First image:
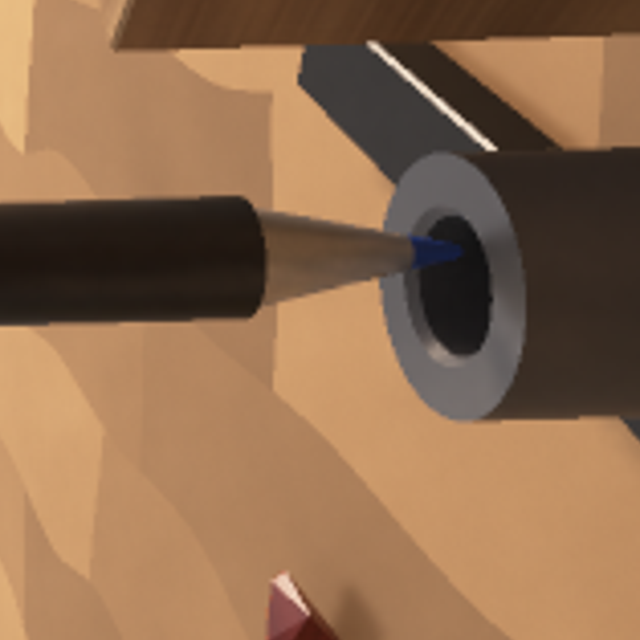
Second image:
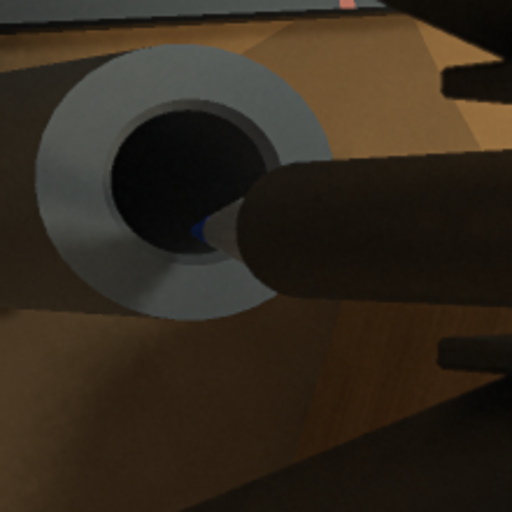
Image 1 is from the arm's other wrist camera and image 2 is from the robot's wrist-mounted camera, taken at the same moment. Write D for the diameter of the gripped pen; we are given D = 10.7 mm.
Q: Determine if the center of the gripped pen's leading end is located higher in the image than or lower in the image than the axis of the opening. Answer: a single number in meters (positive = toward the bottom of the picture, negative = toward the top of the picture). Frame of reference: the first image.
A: -0.003
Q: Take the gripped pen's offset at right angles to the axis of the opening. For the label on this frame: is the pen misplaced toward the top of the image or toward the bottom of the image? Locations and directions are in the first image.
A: Top
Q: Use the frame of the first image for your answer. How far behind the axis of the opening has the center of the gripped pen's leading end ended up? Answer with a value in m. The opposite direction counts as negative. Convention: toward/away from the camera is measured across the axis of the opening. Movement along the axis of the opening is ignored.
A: -0.003
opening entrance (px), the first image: (445, 286)
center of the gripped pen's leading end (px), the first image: (458, 250)
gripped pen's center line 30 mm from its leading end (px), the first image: (109, 261)
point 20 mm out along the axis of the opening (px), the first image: (216, 292)
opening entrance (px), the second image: (197, 182)
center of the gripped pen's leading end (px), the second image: (197, 230)
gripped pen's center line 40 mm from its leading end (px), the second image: (464, 228)
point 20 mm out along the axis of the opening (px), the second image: (317, 176)
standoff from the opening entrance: 0.000 m
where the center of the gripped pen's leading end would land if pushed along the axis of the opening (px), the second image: (197, 230)
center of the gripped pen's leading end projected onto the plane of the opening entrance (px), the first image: (460, 250)
